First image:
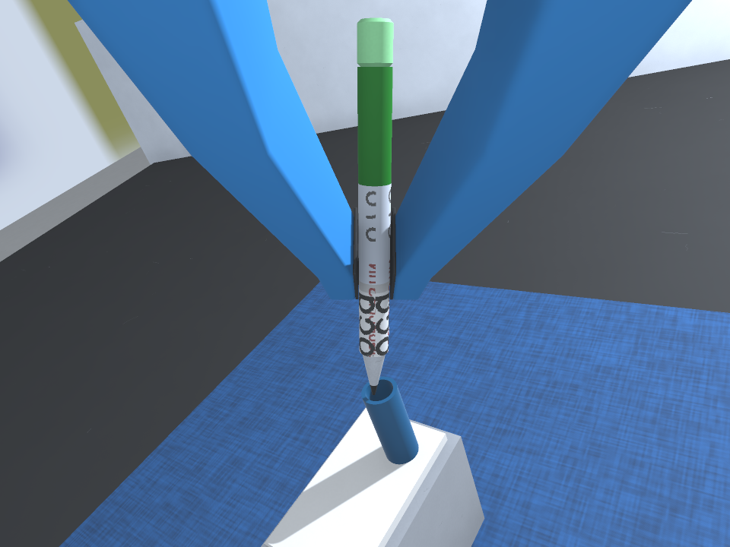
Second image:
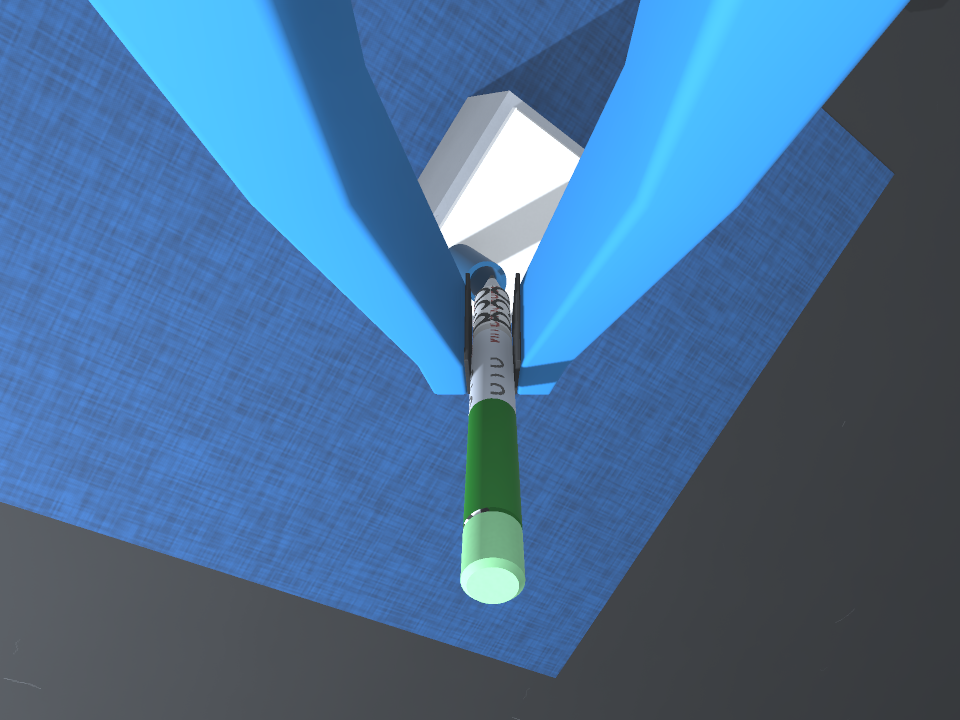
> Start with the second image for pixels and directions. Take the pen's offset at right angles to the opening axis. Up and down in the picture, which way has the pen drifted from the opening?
Up
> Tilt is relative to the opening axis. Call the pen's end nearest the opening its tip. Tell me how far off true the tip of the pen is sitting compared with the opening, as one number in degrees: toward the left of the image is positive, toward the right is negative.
-15.8°
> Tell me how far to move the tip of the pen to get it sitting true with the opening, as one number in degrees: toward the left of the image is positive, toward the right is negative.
15.8°
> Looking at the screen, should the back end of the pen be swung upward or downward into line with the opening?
upward
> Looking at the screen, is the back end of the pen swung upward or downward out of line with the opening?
downward
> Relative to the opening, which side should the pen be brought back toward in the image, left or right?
Left
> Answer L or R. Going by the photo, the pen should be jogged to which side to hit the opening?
L
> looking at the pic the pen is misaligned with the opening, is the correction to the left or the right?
to the left
